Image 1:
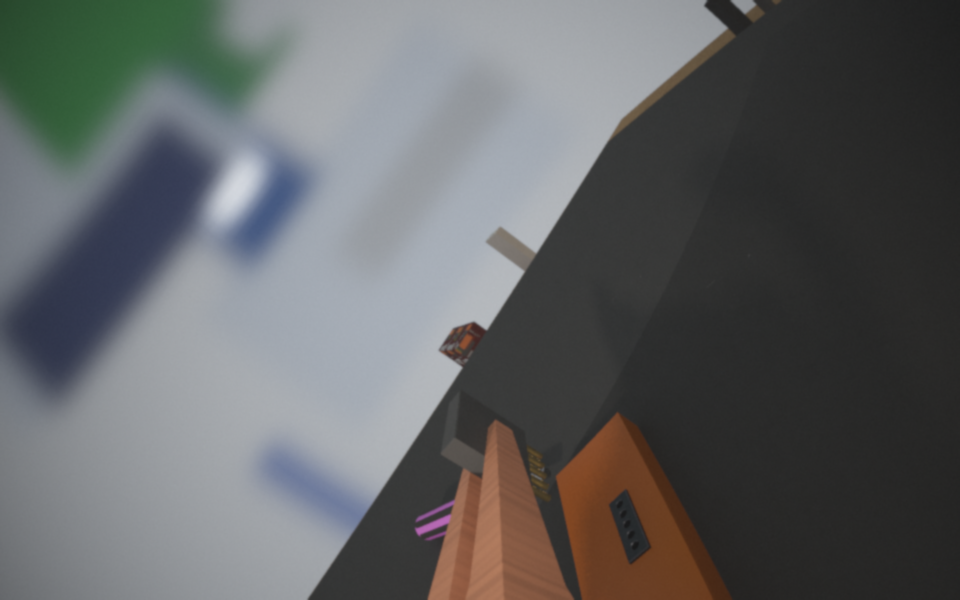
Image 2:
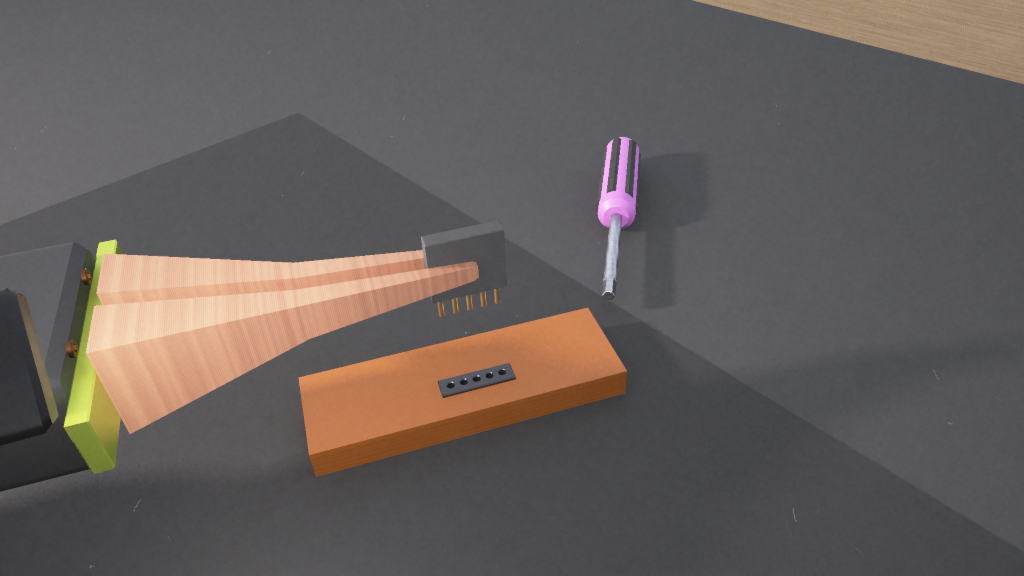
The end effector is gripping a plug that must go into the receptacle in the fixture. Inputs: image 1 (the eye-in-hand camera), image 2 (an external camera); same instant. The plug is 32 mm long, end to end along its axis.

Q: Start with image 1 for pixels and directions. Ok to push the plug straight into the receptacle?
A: Yes. It's lined up and straight, so guide it straight in.
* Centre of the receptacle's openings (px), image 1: [626, 523]
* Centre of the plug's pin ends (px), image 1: [544, 476]
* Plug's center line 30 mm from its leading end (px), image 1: [458, 423]
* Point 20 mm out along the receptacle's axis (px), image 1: [582, 499]
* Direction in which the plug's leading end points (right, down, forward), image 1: [0.80, 0.58, 0.14]
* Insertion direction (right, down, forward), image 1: [0.80, 0.58, 0.14]
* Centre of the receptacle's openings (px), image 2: [476, 378]
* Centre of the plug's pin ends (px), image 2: [469, 308]
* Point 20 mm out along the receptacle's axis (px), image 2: [472, 340]
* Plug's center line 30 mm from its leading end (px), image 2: [463, 238]
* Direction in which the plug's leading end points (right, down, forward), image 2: [0.04, 0.78, 0.63]
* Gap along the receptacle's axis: 35.4 mm
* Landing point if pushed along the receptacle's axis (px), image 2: [476, 378]
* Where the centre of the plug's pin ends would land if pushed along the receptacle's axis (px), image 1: [627, 523]
